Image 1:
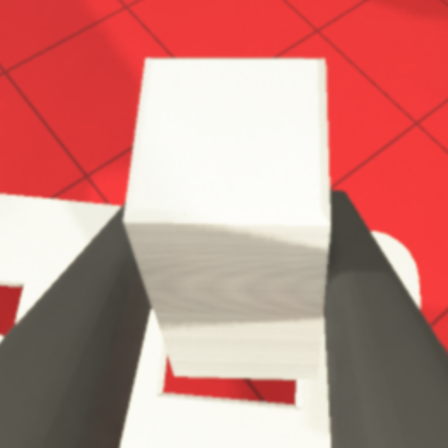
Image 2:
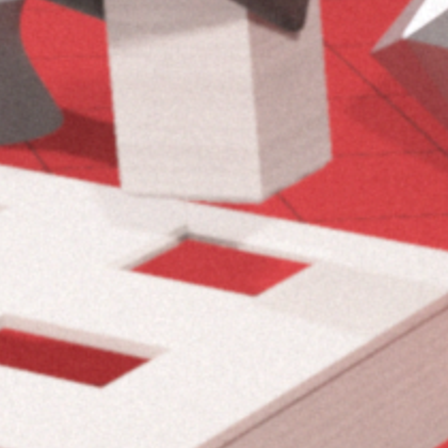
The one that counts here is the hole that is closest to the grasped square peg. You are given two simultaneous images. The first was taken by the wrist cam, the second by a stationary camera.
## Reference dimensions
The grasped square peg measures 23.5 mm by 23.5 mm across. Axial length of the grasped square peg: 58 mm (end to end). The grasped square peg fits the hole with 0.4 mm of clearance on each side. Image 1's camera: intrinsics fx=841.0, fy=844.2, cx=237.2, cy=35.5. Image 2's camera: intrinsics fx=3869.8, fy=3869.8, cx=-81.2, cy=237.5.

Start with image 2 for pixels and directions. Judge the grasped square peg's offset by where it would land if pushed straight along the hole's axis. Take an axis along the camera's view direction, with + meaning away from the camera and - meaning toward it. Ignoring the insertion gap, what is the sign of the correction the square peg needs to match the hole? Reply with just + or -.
+
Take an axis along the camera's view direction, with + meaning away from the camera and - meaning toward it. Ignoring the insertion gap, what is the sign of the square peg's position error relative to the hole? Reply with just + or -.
-
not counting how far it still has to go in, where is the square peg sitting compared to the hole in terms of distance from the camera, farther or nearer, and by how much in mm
nearer, 1.5 mm
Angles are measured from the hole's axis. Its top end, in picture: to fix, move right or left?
right
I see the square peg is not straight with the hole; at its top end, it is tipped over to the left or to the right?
It is tipped to the left.
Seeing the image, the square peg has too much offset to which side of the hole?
The right
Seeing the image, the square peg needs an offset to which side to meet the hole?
The left
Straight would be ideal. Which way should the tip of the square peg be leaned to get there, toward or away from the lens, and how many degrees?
Away from the lens, 3°
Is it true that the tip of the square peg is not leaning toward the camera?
No
